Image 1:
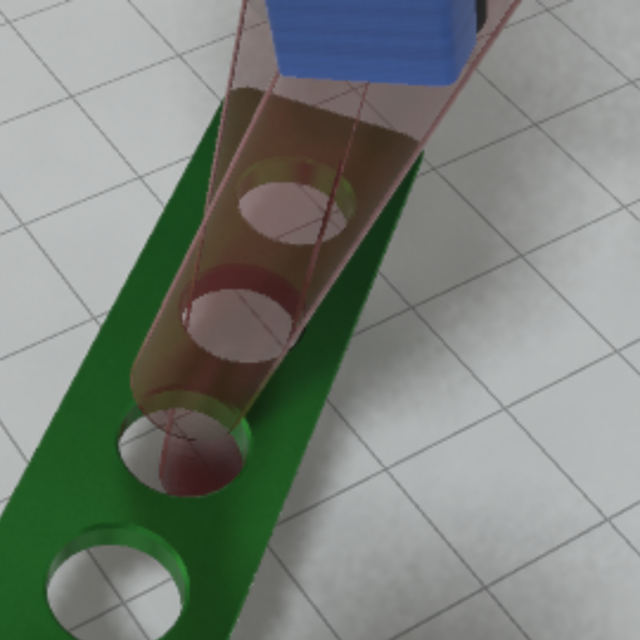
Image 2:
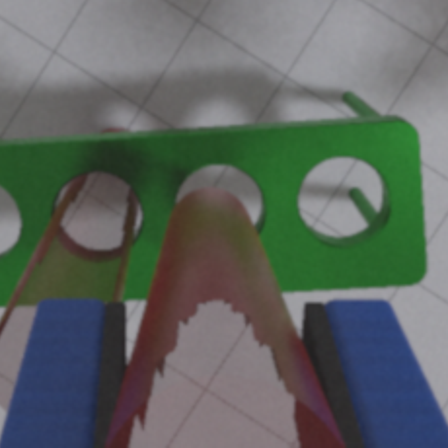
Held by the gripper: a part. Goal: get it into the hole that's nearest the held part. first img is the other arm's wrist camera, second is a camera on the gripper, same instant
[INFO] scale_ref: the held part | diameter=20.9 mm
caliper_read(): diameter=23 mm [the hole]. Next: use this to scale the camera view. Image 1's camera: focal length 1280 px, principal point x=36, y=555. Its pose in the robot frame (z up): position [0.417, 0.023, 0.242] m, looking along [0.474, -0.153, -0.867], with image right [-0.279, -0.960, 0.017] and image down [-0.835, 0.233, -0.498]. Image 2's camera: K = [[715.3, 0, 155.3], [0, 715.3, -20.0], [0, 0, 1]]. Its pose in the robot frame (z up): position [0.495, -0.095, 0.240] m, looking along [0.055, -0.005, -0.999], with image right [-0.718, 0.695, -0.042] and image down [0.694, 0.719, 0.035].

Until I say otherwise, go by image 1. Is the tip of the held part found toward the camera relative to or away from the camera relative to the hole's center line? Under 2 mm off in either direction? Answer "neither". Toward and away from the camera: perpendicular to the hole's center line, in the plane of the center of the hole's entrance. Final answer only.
Away

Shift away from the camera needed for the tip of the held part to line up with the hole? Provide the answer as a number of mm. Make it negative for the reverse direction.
-3

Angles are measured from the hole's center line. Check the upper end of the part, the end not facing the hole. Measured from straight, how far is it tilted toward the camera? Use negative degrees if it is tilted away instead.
2°

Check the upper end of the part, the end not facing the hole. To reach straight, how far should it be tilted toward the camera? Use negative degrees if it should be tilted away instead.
-2°

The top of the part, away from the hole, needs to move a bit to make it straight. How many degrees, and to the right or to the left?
11° to the left

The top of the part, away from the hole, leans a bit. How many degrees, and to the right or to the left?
11° to the right

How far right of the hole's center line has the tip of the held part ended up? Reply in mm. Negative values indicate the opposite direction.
-1
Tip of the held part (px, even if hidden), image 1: x=187, y=391
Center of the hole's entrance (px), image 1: x=183, y=439
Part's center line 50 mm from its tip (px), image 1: x=299, y=195
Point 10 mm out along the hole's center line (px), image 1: x=190, y=405
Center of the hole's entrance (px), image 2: x=219, y=209
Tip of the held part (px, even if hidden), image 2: x=210, y=230
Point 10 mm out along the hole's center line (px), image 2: x=221, y=224
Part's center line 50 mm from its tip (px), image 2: x=213, y=280
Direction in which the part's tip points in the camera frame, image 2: [0.06, 0.17, 0.98]
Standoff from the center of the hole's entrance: 10 mm
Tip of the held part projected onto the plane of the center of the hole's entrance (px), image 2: x=209, y=216
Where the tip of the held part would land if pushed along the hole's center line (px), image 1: x=181, y=424
